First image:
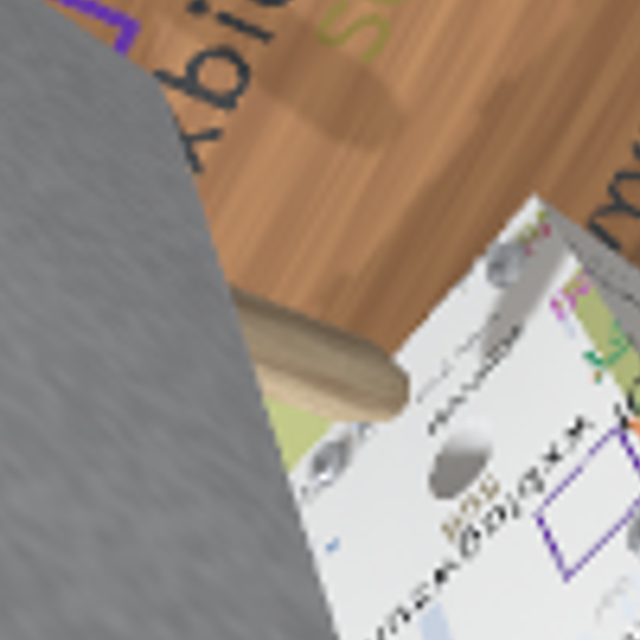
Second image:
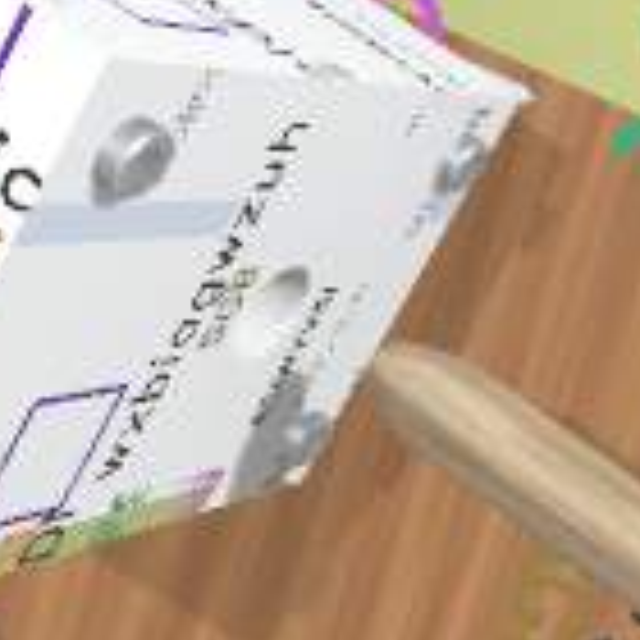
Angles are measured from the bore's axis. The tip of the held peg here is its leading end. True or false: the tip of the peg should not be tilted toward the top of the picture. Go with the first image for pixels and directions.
True
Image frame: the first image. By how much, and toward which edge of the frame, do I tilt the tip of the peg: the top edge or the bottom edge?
9° toward the bottom edge
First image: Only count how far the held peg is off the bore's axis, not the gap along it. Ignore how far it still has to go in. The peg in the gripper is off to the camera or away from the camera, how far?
Away from the camera, 3.8 mm.
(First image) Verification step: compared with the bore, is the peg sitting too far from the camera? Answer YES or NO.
YES
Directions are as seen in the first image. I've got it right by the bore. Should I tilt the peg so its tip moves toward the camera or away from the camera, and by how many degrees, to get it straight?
Tip toward the camera, 15°
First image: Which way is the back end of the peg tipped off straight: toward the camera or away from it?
The back end is tipped toward the camera.
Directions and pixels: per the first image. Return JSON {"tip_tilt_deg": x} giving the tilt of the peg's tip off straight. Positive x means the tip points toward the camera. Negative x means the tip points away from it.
{"tip_tilt_deg": -15}
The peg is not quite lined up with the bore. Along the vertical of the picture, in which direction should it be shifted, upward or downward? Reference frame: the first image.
Downward
